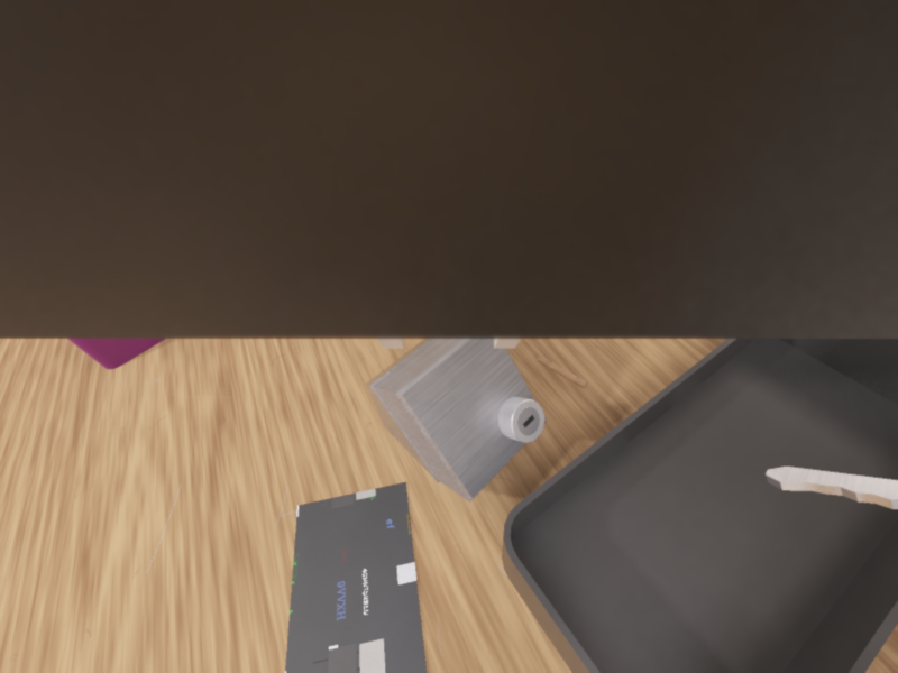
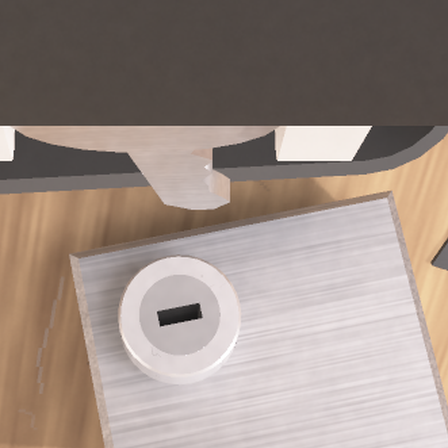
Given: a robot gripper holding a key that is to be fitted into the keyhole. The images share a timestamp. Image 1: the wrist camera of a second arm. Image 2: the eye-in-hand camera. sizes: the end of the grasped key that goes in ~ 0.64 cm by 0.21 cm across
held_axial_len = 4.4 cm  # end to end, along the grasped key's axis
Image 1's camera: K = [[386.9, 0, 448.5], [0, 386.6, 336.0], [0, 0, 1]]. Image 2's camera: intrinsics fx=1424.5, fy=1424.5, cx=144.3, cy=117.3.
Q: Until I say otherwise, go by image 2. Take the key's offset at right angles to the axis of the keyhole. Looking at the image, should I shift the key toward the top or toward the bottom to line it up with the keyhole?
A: Shift it toward the top of the image.
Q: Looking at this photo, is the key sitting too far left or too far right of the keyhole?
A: It's sitting too far right.
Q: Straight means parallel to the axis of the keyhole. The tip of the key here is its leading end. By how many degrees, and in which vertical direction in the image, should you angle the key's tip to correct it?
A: 2° down
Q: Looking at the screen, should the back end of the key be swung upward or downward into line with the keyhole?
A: upward
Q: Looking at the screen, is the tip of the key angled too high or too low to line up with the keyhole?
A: Too high
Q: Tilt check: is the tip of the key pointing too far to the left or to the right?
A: right
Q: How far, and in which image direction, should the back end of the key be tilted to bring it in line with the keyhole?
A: 8° to the right
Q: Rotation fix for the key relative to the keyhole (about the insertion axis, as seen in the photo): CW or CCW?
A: CCW
